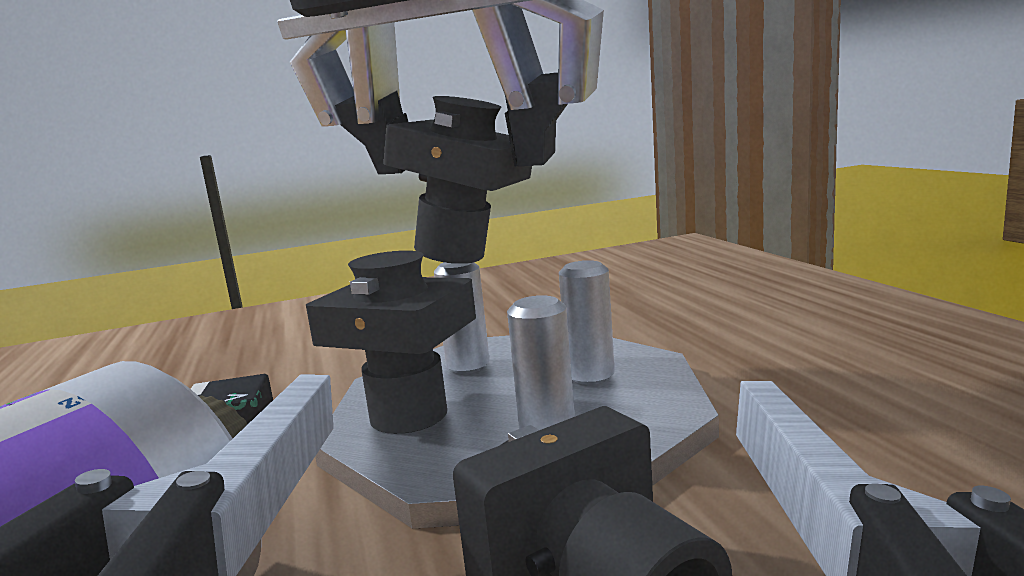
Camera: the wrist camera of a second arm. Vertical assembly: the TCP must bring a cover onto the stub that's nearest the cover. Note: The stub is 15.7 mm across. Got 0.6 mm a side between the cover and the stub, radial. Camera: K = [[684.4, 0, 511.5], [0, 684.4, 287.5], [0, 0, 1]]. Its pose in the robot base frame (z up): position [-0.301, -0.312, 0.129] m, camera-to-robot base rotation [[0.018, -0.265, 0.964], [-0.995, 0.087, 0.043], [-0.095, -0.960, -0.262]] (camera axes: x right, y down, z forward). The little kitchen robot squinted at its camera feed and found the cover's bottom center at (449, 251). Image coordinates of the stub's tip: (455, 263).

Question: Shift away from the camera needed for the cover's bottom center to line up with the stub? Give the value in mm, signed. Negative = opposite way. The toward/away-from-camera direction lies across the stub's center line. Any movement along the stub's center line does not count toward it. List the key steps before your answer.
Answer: Bottom at (449, 251), stub at (455, 263)
Gap along the axis ≈ 4.8 mm
Pushed straight on, it lands at (451, 265)
Its miss has a component of 1.2 px toward the camera
Scale that way ≈ 0.65 px/mm
Offset = 1.2 / 0.65 = 1.8 mm
So: 1.8
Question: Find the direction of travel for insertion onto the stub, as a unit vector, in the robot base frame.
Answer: [0.00, 0.00, -1.00]
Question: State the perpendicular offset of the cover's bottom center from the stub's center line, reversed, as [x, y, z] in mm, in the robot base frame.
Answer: [2.0, -1.5, 0.0]
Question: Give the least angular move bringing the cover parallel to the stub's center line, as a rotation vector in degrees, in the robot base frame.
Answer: [-14, 6, 0]
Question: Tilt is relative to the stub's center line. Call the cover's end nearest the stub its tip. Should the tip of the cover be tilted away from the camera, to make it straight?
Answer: No
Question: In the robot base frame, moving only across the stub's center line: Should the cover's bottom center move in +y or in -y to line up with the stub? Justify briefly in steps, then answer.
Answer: Move right ≈ 1.7 mm, along [0.13, -0.99, 0.00]
Move away from the camera ≈ 1.8 mm, along [0.99, 0.13, 0.00]
y: 1.7 × -0.99 + 1.8 × 0.13 = -1.4 mm
So: -y
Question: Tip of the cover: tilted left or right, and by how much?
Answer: Left by 13°
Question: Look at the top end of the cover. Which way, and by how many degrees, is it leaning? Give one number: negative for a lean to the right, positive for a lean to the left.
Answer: -13°
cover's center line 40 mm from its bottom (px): (463, 132)
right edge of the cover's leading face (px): (483, 255)
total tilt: 15°
